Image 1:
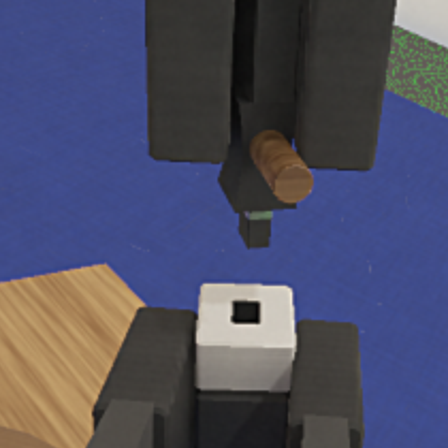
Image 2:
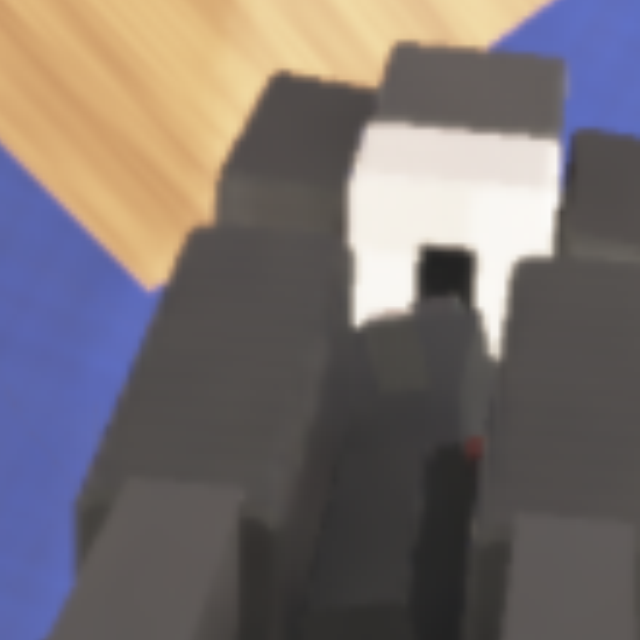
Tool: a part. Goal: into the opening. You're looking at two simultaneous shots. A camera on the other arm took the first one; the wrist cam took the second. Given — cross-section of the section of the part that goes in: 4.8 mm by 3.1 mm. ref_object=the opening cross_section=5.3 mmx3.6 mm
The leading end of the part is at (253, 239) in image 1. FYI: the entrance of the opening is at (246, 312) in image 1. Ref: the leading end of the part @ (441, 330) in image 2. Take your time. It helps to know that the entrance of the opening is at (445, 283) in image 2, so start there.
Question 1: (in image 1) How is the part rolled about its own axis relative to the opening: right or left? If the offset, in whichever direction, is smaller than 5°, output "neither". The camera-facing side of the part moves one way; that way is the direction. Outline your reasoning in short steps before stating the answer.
Across its leading end, its midline runs from (242, 240) to (265, 238)
Matched to the opening, that would run from (241, 239) to (265, 240)
So it's rolled about 15° right
=> right
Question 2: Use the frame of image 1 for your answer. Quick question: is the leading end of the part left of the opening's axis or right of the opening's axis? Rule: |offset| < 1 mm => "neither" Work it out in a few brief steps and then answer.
Leading end at (253, 239), opening at (246, 312)
Gap along the axis ≈ 10.1 mm
Pushed straight in, it lands at (250, 302)
Its miss has a component of 3.3 px right
Scale that way ≈ 7.25 px/mm
Offset = 3.3 / 7.25 = 0.5 mm
=> neither
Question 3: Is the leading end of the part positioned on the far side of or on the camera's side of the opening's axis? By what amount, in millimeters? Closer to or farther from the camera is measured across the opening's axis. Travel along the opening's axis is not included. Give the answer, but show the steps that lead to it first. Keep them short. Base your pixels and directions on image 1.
Image 1: leading end at (253, 239), opening at (246, 312)
Image 2: leading end at (441, 330), opening at (445, 283)
Let g be the gap along the axis, d the offset away from image 1's camera, and s the offset to the right in image 1
s ≈ 0.5 mm
In image 1 it looks 9.6 mm out along the axis: 0.82 g + 0.57 d = 9.6
In image 2 it looks 2.8 mm out along the axis: 0.49 g - 0.87 d - 0.07 s = 2.8
Solving: g = 10.0 mm, d = 2.4 mm
=> far side, 2.4 mm
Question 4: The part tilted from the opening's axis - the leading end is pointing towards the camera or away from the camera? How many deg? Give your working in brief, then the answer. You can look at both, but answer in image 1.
If it were straight, the part would be seen about 61° from end-on
It's seen about 61° from end-on
Its rear end leans 61 - 61 = 0°
=> 0°
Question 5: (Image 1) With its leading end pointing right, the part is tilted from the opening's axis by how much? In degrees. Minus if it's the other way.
0
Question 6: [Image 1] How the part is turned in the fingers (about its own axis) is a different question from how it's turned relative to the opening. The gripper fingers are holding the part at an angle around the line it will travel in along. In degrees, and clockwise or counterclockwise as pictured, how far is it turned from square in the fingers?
15 degrees, counterclockwise
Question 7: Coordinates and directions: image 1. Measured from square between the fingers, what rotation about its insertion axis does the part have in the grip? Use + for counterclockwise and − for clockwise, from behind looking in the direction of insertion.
15°
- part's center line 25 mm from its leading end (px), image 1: (264, 52)
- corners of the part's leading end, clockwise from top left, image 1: (237, 232), (260, 230), (270, 247), (247, 249)
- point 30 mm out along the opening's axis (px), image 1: (257, 101)
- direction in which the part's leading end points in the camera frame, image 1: [-0.08, 0.83, 0.55]
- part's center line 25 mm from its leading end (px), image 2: (395, 575)
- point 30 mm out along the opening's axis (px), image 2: (393, 554)
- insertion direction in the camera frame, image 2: [0.02, -0.46, 0.89]
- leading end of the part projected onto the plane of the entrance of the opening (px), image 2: (455, 252)
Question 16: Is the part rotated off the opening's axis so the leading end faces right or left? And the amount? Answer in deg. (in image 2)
0°
